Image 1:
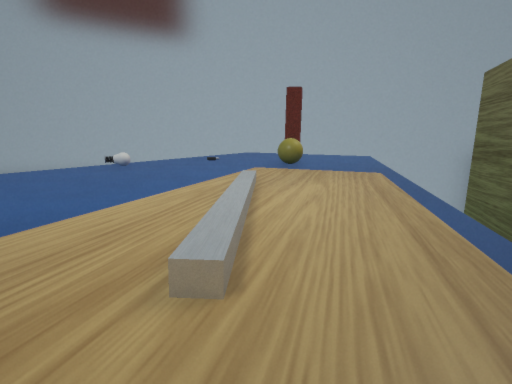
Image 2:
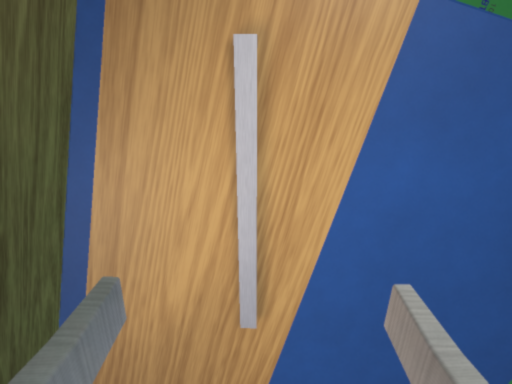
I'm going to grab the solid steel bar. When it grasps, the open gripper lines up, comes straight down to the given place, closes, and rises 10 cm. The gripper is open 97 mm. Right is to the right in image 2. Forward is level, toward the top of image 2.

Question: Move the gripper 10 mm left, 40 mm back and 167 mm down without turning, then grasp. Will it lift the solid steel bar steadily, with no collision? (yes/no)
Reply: yes
